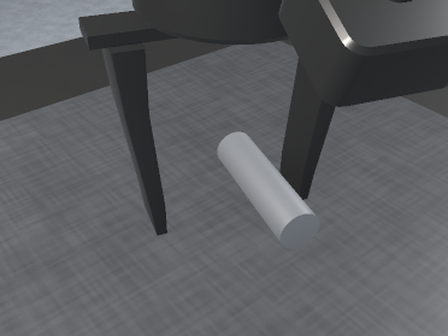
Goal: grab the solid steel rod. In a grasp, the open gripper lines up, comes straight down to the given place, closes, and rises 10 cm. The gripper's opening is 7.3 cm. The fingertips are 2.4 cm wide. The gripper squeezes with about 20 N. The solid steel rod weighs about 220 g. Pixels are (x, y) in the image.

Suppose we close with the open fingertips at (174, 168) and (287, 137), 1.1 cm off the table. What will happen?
It's held firmly, and lifts cleanly.
